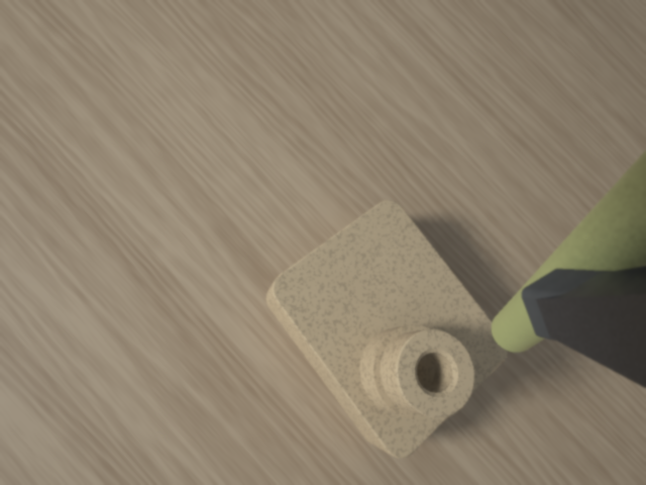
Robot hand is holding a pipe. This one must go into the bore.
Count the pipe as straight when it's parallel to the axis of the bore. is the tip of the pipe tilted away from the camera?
yes
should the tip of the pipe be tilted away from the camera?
no
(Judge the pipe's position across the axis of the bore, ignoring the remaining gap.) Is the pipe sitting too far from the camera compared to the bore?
Yes
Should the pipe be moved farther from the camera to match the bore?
No
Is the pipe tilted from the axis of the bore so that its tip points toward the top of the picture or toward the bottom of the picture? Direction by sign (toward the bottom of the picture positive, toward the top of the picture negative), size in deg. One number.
+10
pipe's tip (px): (513, 330)
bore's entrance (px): (436, 372)
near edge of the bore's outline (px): (418, 373)
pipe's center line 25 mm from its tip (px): (553, 297)
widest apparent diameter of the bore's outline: 41 px
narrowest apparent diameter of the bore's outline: 36 px
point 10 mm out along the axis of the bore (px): (455, 373)
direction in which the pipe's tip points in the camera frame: [0.12, 0.42, 0.90]
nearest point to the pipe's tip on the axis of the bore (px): (487, 375)
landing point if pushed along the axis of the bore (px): (459, 336)
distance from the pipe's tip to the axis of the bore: 12.3 mm
